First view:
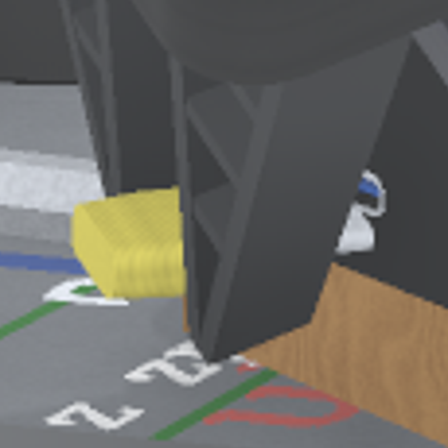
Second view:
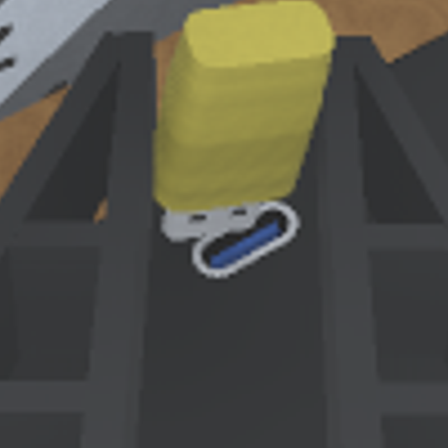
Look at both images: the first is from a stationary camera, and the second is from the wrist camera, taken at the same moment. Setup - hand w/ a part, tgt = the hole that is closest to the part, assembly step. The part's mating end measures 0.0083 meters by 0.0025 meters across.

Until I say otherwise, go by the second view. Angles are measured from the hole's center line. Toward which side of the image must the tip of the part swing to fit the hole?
Right

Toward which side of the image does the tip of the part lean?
Left

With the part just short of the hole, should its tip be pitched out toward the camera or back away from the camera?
Back away from the camera

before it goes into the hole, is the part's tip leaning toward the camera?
yes

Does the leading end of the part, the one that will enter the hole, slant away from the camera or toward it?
toward

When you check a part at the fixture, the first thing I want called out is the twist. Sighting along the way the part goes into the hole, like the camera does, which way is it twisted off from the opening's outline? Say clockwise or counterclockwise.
clockwise

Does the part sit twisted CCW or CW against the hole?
It sits twisted 18.3° CW.

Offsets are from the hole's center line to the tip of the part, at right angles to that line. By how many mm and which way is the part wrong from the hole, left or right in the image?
3.2 mm left

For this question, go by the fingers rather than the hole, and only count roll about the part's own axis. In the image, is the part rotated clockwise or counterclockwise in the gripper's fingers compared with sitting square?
counterclockwise
